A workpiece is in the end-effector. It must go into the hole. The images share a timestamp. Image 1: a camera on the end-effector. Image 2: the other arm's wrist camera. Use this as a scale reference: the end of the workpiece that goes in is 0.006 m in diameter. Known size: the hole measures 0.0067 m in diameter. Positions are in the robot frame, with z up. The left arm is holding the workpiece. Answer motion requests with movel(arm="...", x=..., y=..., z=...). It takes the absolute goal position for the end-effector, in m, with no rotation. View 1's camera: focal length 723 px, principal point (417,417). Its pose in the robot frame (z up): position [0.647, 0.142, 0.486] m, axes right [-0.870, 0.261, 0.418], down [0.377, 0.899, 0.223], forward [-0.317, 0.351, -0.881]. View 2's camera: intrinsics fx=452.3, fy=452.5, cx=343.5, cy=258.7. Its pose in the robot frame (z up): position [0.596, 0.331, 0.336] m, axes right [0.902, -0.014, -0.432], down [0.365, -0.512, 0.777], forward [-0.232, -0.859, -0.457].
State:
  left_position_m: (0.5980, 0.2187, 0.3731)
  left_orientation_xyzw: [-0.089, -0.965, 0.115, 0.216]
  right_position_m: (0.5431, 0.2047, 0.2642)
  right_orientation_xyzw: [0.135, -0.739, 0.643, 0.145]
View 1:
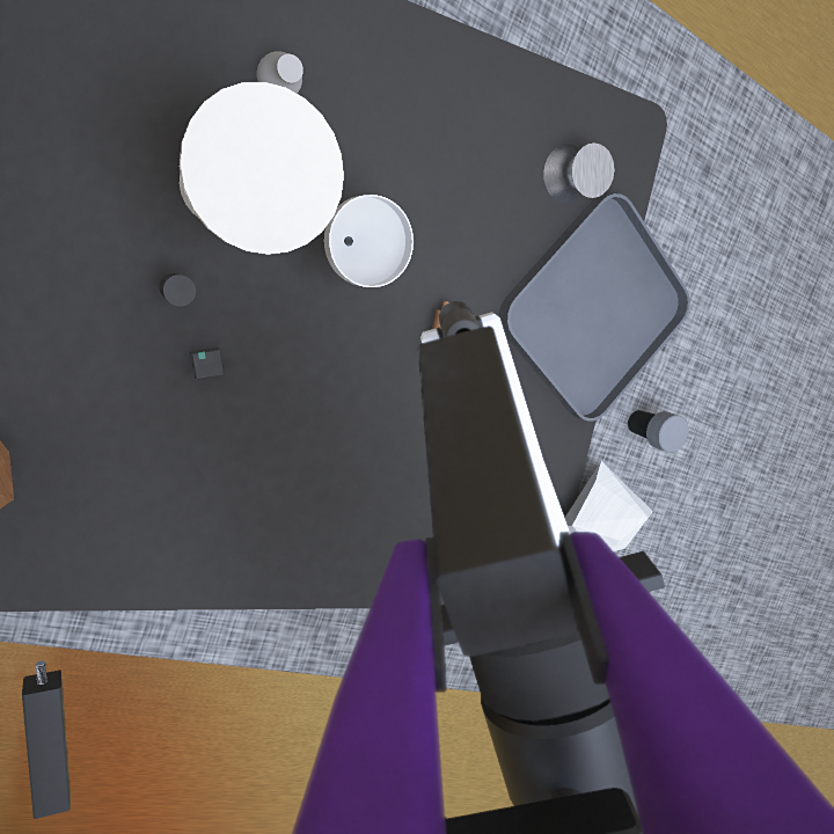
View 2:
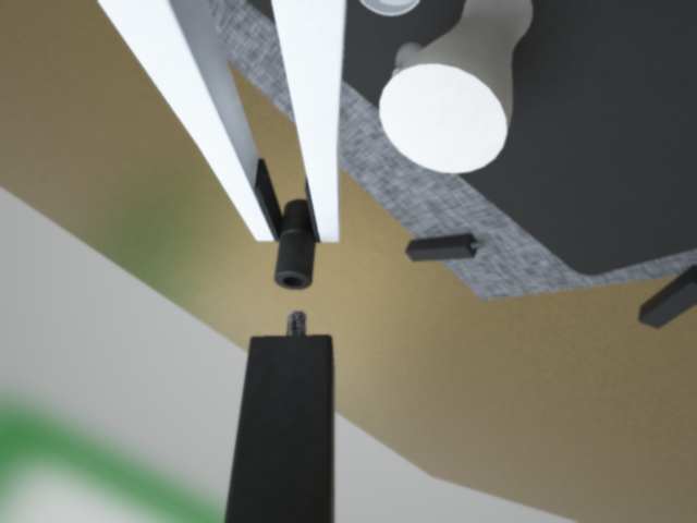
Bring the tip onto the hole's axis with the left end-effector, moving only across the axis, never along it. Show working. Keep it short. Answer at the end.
Now at (0.5980, 0.2187, 0.3731)
Move by (-0.0023, 0.0008, 0.0010)
x: 0.5980 - 0.0023 = 0.5957
y: 0.2187 + 0.0008 = 0.2195
z: 0.3731 + 0.0010 = 0.3741
=> movel(arm="left", x=0.5957, y=0.2195, z=0.3741)
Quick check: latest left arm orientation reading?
[-0.089, -0.965, 0.115, 0.216]
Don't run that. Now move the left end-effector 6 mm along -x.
movel(arm="left", x=0.5920, y=0.2187, z=0.3731)
